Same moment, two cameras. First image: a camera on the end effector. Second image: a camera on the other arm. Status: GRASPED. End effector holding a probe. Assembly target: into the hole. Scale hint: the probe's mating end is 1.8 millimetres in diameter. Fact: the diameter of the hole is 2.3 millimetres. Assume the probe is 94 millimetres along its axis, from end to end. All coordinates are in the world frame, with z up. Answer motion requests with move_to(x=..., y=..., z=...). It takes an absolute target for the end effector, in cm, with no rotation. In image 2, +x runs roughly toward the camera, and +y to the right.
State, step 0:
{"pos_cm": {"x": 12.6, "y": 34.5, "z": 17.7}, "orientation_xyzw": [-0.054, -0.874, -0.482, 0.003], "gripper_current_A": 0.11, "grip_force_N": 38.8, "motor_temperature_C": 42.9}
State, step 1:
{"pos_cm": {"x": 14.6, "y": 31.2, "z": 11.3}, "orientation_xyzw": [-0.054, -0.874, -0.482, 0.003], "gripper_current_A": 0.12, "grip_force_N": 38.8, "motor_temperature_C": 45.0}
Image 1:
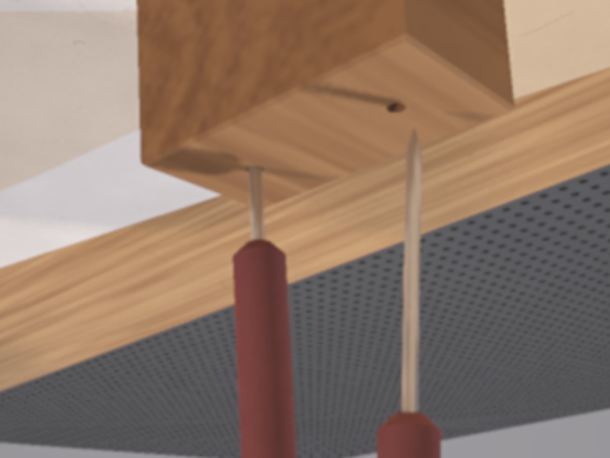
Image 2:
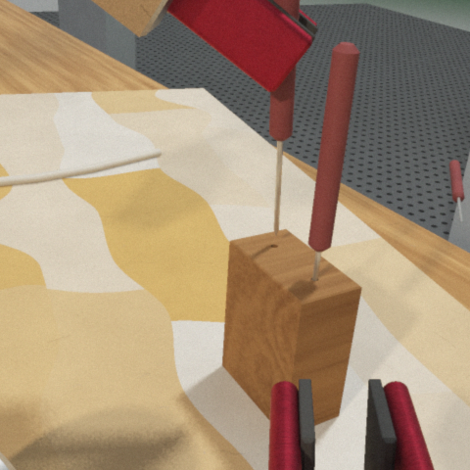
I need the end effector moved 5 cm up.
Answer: move_to(x=14.6, y=31.2, z=16.3)
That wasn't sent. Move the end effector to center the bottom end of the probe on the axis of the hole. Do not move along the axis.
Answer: move_to(x=14.8, y=31.2, z=11.3)
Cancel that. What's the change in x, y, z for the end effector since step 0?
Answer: {"x": 2.0, "y": -3.3, "z": -6.4}
